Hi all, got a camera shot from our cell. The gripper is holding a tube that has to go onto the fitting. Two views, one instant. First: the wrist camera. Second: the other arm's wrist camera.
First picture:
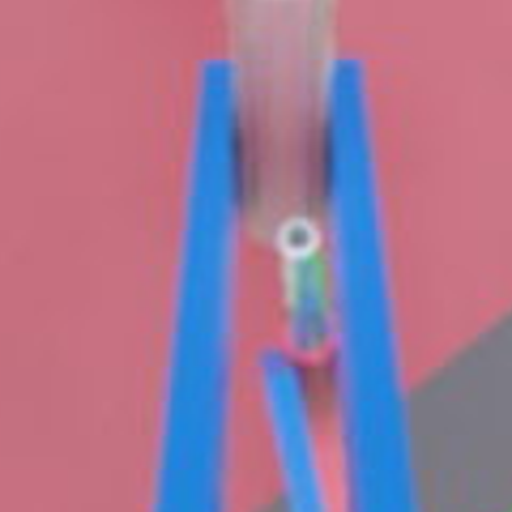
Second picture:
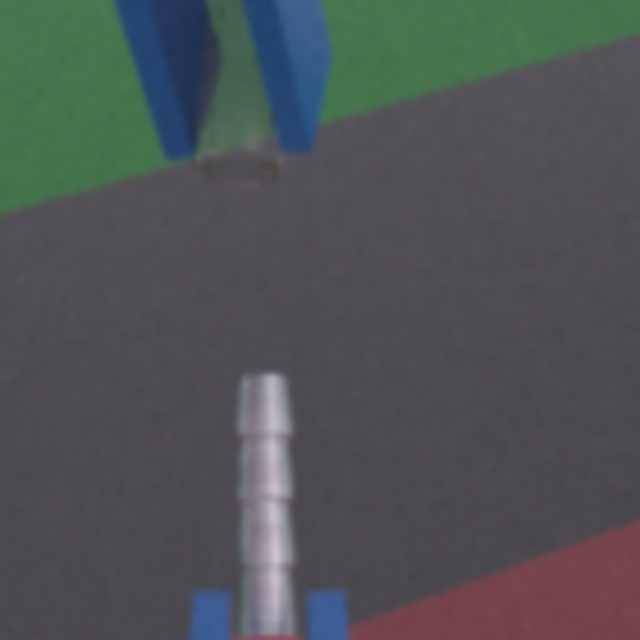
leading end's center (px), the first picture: (282, 206)
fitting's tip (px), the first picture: (298, 237)
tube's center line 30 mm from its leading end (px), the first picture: (281, 24)
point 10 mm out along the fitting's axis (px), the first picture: (293, 193)
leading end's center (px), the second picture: (238, 169)
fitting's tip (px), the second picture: (263, 379)
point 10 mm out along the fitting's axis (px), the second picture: (262, 283)
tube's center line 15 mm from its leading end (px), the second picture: (247, 37)
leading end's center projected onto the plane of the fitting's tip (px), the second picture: (240, 364)
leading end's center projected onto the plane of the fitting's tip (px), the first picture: (294, 297)
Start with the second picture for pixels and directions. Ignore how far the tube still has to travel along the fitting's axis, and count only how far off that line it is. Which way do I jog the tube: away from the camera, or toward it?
away
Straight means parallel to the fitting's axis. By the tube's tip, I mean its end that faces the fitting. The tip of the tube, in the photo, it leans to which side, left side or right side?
left
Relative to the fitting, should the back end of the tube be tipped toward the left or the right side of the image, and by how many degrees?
Toward the left side, 3.9 degrees
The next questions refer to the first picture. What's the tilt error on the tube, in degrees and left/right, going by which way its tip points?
3.8° left
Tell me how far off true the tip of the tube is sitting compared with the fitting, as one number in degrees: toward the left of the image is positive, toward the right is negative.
3.8°
